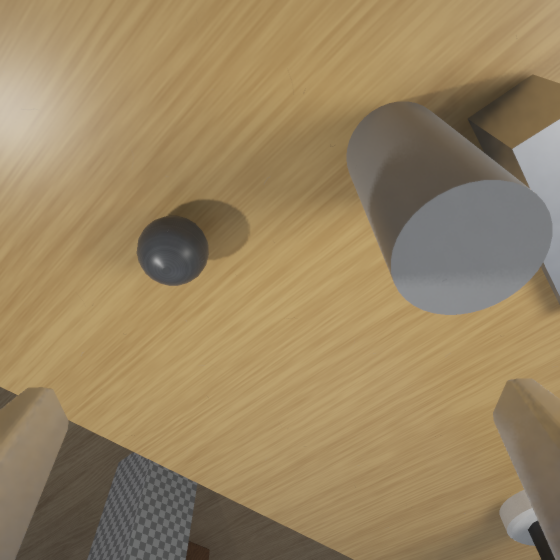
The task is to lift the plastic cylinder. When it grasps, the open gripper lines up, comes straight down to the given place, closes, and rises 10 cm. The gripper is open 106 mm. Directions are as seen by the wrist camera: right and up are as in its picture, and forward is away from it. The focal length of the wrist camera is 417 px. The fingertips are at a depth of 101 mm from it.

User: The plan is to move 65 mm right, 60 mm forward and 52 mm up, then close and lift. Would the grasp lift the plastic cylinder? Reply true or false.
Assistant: true
